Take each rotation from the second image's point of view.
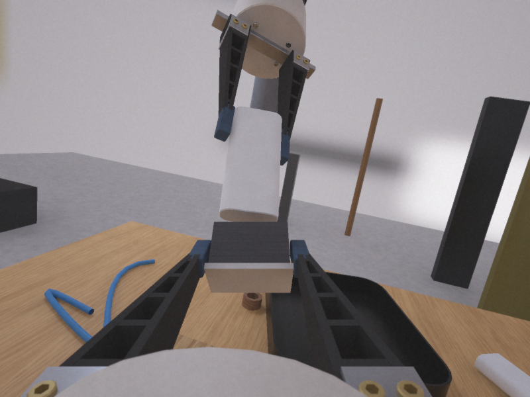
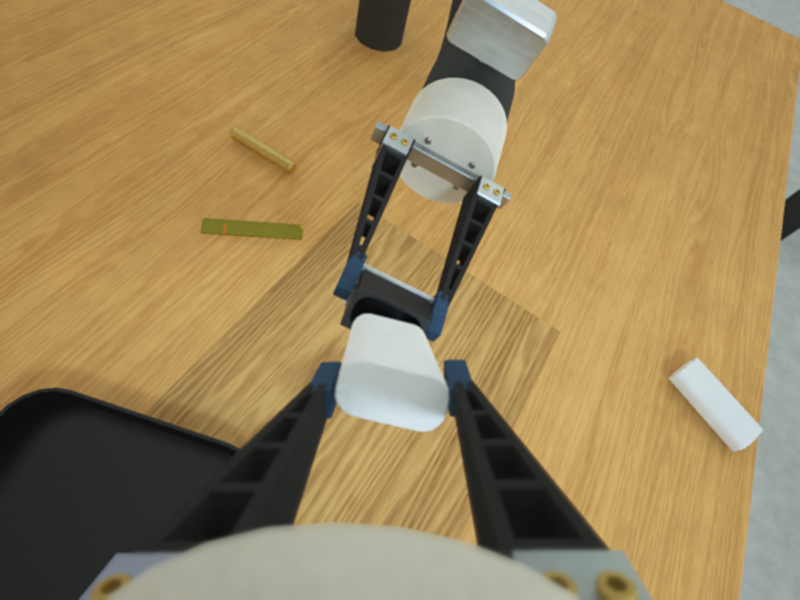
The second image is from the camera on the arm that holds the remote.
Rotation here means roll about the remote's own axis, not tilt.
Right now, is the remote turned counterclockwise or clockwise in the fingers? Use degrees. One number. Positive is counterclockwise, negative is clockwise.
-16
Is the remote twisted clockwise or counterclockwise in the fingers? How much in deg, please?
Clockwise, 16°
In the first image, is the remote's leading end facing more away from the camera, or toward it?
Toward
